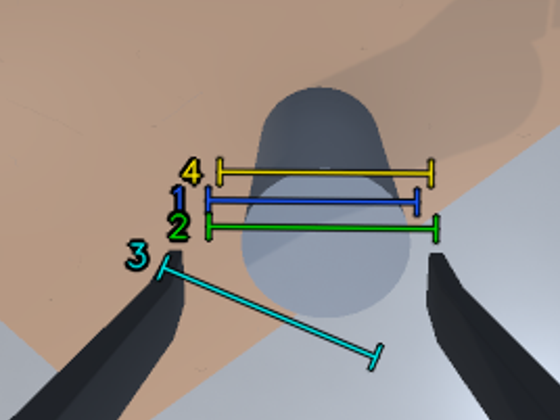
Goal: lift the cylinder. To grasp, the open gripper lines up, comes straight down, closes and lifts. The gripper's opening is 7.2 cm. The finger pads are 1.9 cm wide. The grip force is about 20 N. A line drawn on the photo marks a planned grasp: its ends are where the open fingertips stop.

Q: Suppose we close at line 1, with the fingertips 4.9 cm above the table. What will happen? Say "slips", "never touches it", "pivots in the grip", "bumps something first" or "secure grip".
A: secure grip
